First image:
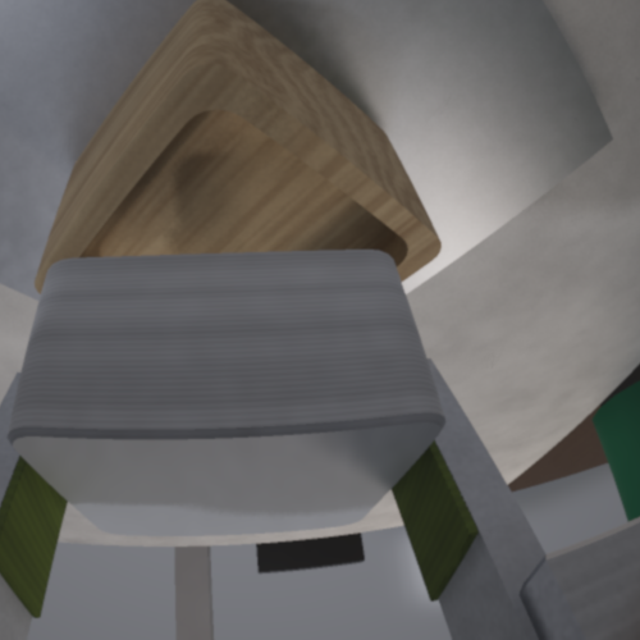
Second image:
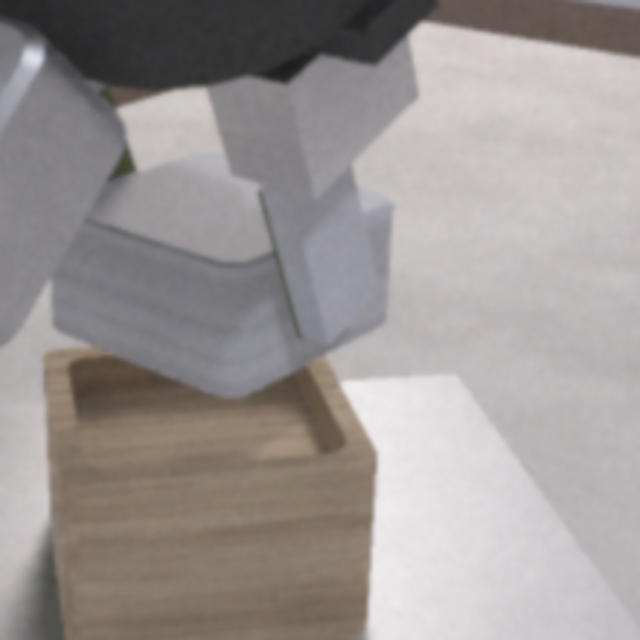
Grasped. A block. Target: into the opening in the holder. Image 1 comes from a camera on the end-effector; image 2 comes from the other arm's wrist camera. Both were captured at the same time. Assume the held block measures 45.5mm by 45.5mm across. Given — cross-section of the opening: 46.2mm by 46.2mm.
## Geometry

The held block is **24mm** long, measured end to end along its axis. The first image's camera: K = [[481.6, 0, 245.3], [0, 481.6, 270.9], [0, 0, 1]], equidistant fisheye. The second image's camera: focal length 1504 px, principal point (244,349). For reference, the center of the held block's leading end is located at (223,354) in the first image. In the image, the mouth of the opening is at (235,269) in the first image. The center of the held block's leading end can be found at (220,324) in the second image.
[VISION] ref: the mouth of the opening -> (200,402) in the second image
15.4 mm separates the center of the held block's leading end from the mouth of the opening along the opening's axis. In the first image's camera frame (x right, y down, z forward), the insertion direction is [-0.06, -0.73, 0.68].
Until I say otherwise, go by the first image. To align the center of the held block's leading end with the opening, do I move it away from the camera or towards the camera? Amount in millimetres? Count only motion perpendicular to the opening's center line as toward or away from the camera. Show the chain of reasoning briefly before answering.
The first image: leading end at (223,354), opening at (235,269)
The second image: leading end at (220,324), opening at (200,402)
Let g be the gap along the axis, d the offset away from the first image's camera, and s the offset to the right in the first image
s ≈ -2.5 mm
In the first image it looks 13.0 mm out along the axis: 0.73 g + 0.68 d + 0.01 s = 13.0
In the second image it looks 3.6 mm across the axis (right is positive): 0.65 d - 0.76 s = 3.6
Solving: g = 15.4 mm, d = 2.6 mm
Final answer: towards, 2.6 mm
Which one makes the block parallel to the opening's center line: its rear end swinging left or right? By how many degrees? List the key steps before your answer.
Leading end at (223,354)
20 mm back along its center line: (228,477)
If it were straight, that would be at (228,477)
The difference has a component of 0.0 px right
At about 7.5 px/mm, that's 0.0 / 7.5 = 0.0 mm
Its rear end leans asin(0.0 / 20) = 0° that way
Final answer: 0°
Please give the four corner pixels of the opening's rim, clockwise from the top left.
(209,95), (418,251), (249,368), (57,287)
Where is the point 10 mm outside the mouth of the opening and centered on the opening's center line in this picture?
(237,315)
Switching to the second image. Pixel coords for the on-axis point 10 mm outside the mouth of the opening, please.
(200,352)
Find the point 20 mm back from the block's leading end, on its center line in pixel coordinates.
(221,220)
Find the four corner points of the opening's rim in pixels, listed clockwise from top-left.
(65,357), (296,343), (353,452), (86,472)
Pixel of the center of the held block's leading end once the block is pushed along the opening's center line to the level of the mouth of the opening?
(220,401)
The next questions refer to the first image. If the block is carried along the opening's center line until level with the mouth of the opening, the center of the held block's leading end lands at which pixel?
(221,280)
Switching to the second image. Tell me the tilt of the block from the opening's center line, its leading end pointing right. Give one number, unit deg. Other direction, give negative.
0
